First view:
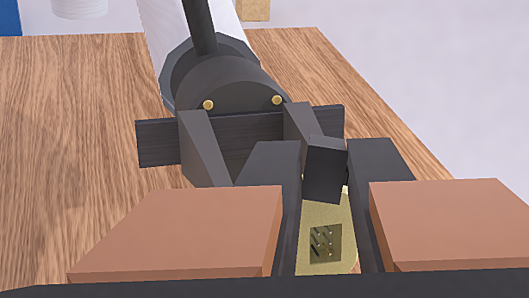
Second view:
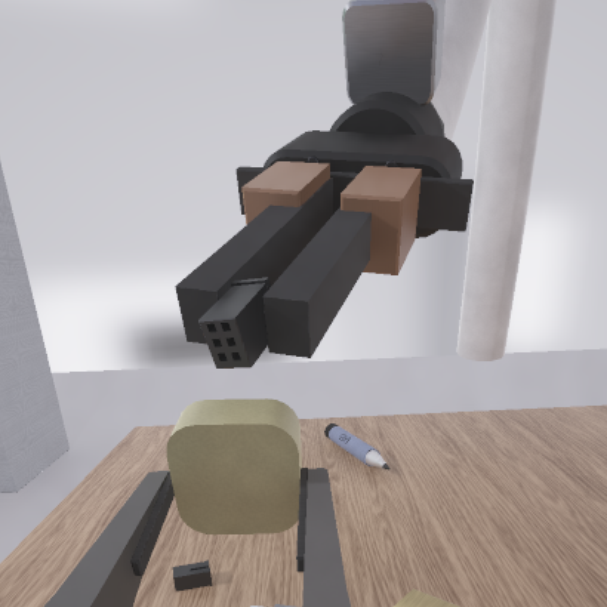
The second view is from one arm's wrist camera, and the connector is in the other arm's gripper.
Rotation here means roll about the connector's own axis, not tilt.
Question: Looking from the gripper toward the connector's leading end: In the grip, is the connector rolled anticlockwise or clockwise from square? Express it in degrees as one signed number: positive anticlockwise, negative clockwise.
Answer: -11

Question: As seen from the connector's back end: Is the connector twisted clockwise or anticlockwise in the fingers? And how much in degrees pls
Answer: 11° clockwise

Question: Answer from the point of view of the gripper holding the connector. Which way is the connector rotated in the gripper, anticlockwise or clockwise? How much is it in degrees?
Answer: 11° clockwise
